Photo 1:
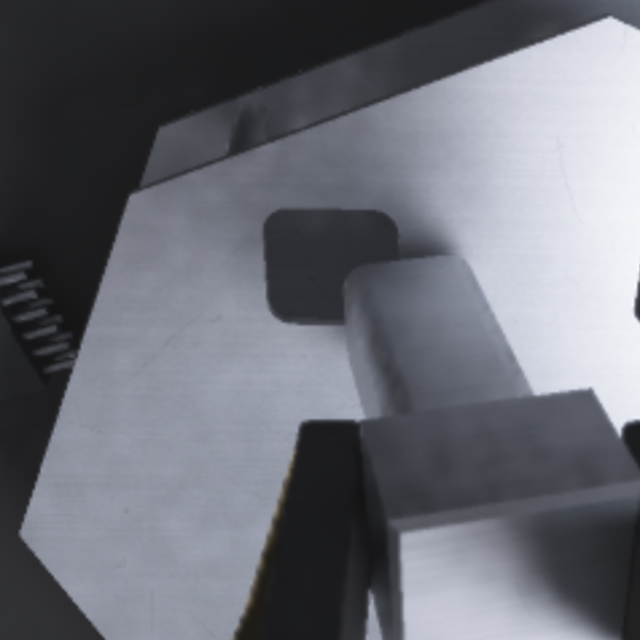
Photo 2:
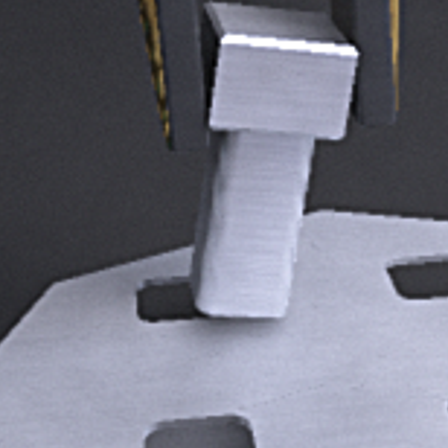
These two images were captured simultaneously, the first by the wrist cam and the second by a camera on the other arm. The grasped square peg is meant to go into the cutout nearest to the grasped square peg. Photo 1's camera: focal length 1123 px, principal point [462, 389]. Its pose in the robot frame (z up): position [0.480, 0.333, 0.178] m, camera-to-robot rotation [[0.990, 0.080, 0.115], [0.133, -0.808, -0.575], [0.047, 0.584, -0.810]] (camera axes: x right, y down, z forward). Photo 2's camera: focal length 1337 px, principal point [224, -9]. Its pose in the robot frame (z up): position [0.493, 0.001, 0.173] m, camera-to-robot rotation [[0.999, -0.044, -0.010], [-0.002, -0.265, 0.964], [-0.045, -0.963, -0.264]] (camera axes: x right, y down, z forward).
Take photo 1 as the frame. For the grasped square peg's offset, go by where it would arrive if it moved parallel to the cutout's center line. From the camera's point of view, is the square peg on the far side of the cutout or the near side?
The far side
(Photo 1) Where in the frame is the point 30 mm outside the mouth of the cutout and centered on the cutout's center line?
[319, 393]
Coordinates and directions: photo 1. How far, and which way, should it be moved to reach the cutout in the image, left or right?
11.1 mm left
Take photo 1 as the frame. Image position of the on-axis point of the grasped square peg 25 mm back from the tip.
[446, 412]
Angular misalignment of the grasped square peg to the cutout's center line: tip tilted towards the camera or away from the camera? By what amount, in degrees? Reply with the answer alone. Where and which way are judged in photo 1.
1.4 degrees away
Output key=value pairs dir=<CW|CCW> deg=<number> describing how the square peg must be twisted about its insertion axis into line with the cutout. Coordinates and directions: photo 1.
dir=CW deg=2.6
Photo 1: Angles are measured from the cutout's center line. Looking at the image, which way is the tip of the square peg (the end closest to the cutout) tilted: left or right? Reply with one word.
left
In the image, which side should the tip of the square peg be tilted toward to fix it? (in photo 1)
Right
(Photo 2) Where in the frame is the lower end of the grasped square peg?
[236, 299]
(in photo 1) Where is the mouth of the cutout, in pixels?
[331, 269]
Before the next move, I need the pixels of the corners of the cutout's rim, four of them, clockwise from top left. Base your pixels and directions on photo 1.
[260, 207], [399, 210], [397, 326], [268, 324]
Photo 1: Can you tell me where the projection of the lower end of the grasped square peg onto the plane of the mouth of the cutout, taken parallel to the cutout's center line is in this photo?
[407, 306]
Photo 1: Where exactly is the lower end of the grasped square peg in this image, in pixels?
[407, 312]
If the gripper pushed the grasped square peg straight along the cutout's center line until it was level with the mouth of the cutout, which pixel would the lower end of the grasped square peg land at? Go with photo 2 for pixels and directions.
[236, 307]
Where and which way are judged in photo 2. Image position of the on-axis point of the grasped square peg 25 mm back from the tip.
[253, 185]
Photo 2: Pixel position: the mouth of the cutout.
[181, 297]
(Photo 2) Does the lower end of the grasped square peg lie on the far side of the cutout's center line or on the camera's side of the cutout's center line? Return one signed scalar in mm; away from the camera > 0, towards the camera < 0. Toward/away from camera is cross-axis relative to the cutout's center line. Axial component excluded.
-5.4
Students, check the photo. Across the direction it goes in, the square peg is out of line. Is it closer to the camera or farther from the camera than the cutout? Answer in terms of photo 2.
Closer
